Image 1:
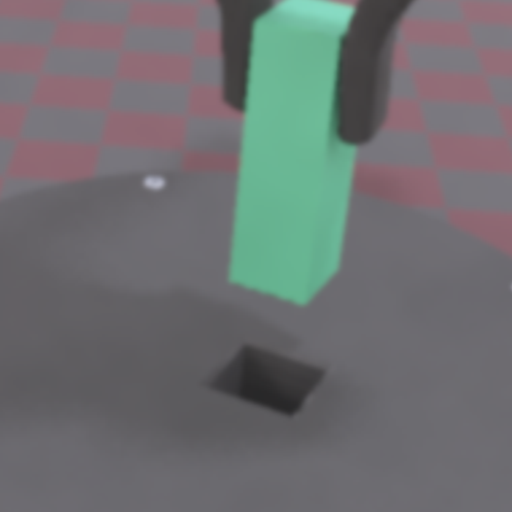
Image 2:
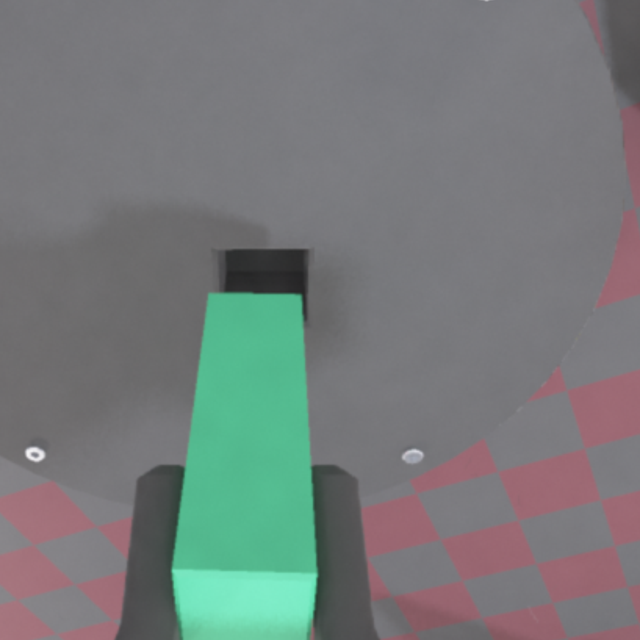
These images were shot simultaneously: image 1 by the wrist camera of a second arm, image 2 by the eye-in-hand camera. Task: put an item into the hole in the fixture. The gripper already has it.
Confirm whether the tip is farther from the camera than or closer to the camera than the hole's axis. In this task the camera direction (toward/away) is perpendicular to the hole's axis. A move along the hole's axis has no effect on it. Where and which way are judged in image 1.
farther
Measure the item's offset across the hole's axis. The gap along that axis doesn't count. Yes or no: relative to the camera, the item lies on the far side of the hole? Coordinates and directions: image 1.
Yes
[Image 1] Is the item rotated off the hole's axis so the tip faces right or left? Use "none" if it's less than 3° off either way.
none
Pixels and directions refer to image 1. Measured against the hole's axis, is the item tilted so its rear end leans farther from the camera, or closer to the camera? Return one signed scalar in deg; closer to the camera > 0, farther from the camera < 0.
-0.4
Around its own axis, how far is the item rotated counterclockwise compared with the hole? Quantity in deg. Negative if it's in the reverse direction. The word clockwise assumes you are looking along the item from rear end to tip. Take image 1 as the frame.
-1.4
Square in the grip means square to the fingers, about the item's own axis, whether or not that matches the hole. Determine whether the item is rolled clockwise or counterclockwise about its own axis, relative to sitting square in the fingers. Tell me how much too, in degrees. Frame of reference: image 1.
0.0°
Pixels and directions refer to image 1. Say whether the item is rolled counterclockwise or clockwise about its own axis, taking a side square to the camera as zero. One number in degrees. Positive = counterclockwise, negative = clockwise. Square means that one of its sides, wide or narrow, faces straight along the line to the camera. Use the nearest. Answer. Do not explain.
-21.1
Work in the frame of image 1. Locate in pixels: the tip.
(283, 277)
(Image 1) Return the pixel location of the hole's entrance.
(268, 375)
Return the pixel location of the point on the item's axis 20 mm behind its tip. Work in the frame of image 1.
(296, 175)
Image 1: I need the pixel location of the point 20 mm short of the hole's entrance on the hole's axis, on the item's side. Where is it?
(279, 280)
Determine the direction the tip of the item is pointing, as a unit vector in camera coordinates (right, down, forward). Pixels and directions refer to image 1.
[-0.04, 0.84, 0.53]
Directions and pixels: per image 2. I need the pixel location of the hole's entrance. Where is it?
(263, 289)
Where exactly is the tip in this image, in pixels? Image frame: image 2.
(254, 328)
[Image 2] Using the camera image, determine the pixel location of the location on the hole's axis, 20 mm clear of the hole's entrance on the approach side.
(261, 361)
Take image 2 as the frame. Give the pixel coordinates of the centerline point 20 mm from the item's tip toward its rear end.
(251, 418)
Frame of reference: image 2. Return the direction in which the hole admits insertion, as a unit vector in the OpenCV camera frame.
[0.03, -0.56, 0.83]
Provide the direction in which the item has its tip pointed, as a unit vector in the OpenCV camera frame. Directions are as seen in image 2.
[0.03, -0.56, 0.83]
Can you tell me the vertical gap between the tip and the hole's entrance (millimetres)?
17.7
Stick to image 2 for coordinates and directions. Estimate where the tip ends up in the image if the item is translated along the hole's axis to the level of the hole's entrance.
(256, 266)
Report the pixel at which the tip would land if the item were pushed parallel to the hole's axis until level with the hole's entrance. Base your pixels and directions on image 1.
(273, 359)
